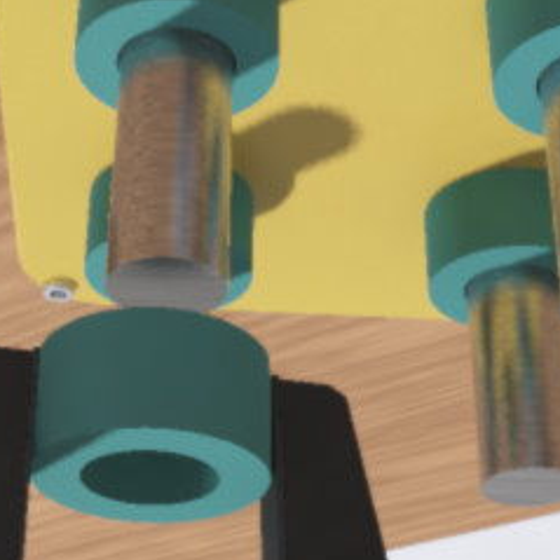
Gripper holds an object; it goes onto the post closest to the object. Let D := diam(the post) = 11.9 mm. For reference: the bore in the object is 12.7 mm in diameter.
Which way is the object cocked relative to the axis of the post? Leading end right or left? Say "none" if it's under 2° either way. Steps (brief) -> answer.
Leading end at (153, 360)
10 mm back along its center line: (150, 460)
If it were straight, that would be at (148, 460)
The difference has a component of 1.3 px right
At about 11.09 px/mm, that's 1.3 / 11.09 = 0.1 mm
Its tail end leans asin(0.1 / 10) = 1° that way, so its leading end points left
Answer: none
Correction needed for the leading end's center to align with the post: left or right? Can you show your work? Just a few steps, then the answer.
Leading end at (153, 360), post at (166, 288)
Gap along the axis ≈ 7.9 mm
Pushed straight on, it lands at (157, 287)
Its miss has a component of 8.9 px left
Scale that way ≈ 10.4 px/mm
Offset = 8.9 / 10.4 = 0.9 mm
Answer: right
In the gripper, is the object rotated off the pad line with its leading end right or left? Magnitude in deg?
left, 1°
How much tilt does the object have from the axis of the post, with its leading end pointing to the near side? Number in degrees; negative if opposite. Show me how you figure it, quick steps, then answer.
Leading end at (153, 360)
10 mm back along its center line: (150, 460)
If it were straight, that would be at (148, 460)
The difference has a component of 0.1 px to the far side
At about 4.47 px/mm, that's 0.1 / 4.47 = 0.0 mm
Its tail end leans asin(0.0 / 10) = 0° that way
Answer: 0
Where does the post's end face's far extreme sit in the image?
(164, 317)
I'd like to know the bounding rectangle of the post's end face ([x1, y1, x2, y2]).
[105, 257, 227, 317]
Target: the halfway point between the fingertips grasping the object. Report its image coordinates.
(151, 381)
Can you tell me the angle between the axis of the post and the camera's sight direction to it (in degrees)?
61°
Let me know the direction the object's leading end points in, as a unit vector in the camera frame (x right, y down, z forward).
[0.03, -0.84, 0.54]
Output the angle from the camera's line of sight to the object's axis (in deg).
63°
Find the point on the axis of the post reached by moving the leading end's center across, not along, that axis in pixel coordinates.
(162, 361)
